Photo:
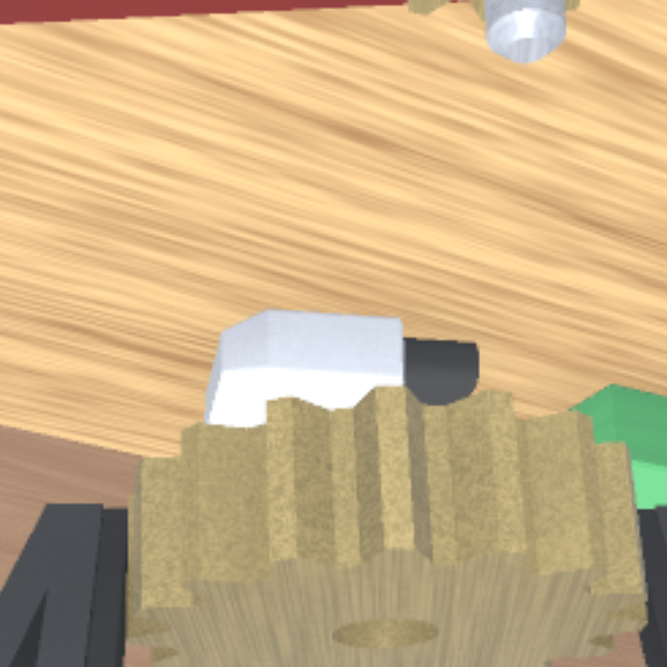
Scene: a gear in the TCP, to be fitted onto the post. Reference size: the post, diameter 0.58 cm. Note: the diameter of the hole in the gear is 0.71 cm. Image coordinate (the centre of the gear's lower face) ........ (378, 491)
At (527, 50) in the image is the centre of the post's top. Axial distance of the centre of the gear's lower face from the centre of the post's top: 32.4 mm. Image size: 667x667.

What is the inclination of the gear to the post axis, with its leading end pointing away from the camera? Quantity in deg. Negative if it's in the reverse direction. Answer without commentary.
0

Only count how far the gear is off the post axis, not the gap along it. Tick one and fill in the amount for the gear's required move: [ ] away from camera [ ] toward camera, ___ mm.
Toward camera, 3.4 mm

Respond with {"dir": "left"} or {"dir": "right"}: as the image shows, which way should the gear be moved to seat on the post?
{"dir": "right"}

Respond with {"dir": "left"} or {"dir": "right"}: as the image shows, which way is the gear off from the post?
{"dir": "left"}

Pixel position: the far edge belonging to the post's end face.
(527, 63)

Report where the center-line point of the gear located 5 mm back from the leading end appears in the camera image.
(381, 561)

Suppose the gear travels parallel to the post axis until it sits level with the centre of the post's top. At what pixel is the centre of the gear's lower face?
(367, 91)

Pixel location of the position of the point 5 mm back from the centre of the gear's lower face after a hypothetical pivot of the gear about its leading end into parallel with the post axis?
(379, 561)
